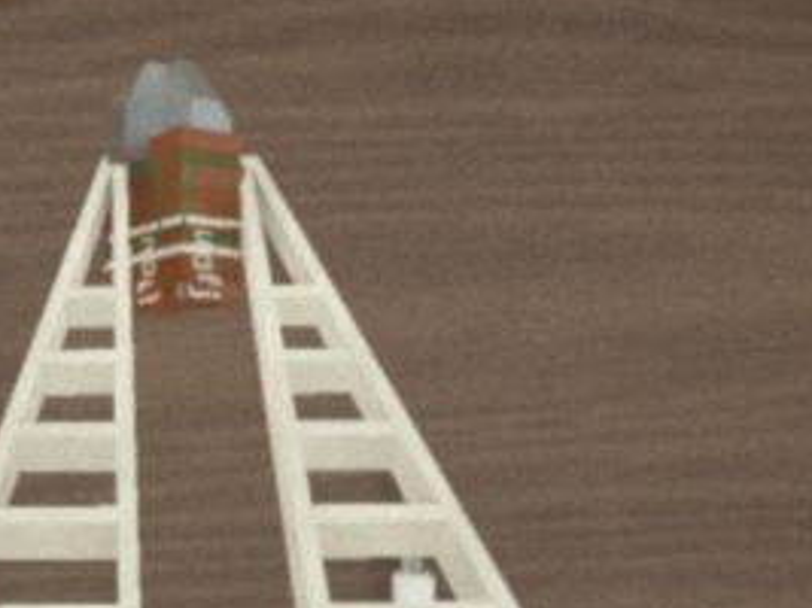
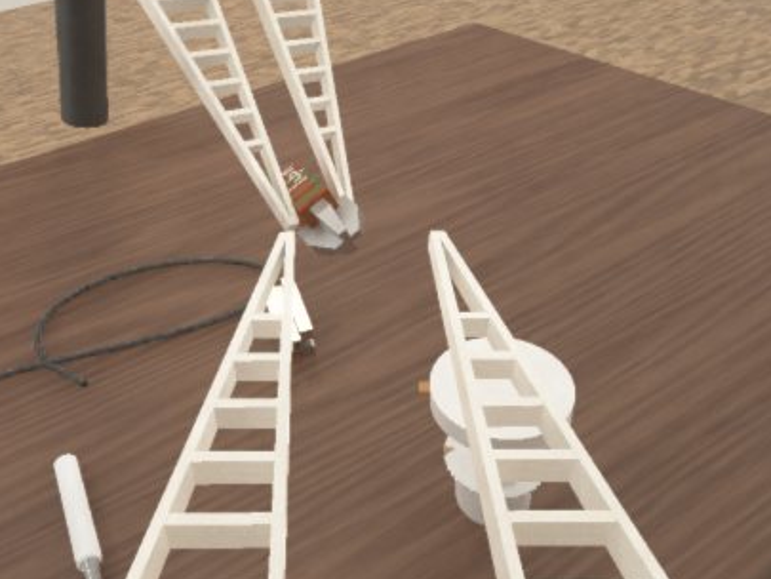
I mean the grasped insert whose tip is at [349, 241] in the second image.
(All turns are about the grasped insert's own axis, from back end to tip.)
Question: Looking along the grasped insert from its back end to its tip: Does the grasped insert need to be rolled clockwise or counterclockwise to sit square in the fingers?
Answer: counterclockwise
